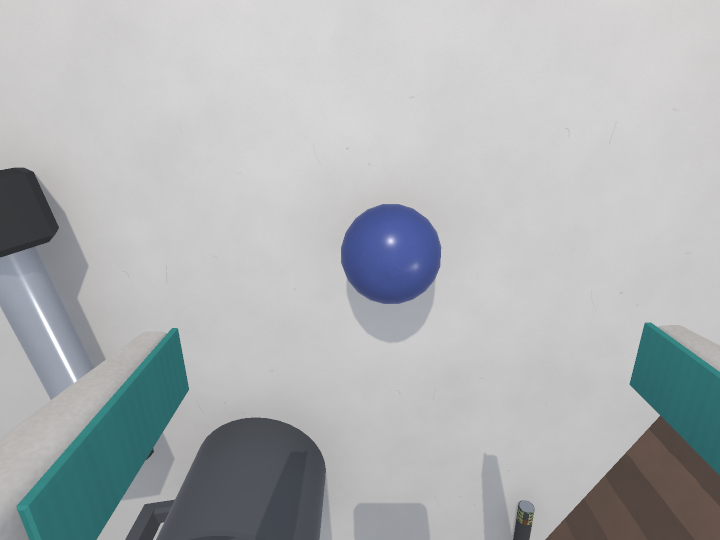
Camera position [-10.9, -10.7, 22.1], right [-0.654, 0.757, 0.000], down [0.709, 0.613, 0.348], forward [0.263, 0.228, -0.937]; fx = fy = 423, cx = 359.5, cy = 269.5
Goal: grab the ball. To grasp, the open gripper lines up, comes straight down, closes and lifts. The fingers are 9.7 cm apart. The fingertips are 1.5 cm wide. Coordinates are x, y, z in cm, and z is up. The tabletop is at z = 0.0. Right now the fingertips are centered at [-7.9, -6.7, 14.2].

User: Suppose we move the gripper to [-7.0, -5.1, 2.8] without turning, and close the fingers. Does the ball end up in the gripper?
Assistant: Yes.

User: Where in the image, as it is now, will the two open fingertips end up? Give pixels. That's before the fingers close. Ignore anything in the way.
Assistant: [294, 261] and [495, 258]

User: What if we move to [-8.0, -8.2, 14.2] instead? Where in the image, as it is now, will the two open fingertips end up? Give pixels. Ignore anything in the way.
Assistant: [126, 315] and [596, 309]

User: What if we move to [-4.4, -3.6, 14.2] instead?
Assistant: [214, 517] and [597, 513]

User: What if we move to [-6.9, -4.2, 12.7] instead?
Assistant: [266, 404] and [627, 400]

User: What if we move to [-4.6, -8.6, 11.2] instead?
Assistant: [110, 341] and [439, 337]
